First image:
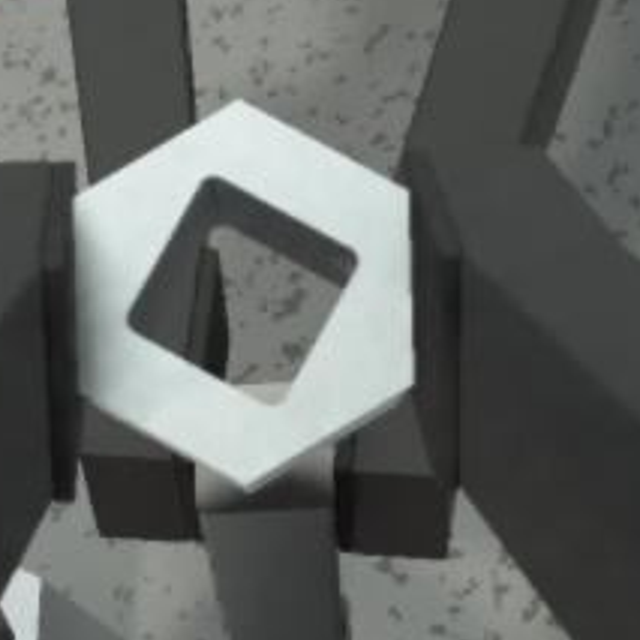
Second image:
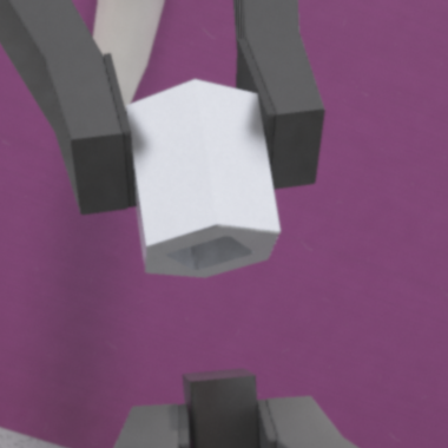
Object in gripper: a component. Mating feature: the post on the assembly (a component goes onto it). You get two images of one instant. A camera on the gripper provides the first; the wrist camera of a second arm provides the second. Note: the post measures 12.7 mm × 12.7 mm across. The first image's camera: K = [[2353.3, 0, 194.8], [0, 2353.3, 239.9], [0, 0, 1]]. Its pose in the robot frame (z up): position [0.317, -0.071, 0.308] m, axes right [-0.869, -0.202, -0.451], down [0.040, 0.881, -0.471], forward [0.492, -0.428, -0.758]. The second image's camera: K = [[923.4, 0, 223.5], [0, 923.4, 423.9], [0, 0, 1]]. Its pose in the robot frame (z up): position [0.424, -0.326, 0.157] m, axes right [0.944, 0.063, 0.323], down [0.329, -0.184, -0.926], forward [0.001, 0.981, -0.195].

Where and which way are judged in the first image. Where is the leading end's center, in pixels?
[247, 325]

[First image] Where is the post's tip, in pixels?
[262, 446]

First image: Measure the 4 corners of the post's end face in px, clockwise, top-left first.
[192, 388], [327, 380], [334, 507], [196, 515]

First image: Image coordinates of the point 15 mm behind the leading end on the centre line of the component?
[244, 307]

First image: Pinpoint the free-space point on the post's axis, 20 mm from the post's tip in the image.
[250, 359]

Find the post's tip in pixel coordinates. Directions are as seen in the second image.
[218, 374]

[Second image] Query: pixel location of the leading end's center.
[210, 253]

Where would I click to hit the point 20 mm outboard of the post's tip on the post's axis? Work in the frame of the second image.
[210, 270]

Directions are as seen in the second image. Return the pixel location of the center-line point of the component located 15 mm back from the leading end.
[199, 178]

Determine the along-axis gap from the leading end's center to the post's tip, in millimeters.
23

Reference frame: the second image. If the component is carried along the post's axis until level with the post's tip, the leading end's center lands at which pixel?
[219, 375]

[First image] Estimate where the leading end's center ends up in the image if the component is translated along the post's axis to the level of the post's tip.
[261, 428]

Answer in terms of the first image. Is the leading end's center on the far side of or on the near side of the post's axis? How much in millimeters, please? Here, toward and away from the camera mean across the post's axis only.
2 mm to the far side

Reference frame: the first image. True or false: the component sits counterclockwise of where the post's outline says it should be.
False.

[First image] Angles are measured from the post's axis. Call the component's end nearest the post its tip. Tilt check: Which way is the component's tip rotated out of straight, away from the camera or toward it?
The tip is rotated 20° away from the camera.

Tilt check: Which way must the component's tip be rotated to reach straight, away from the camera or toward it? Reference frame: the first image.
The tip must be rotated 20° toward the camera.

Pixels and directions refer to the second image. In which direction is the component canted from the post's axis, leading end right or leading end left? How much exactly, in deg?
5° right
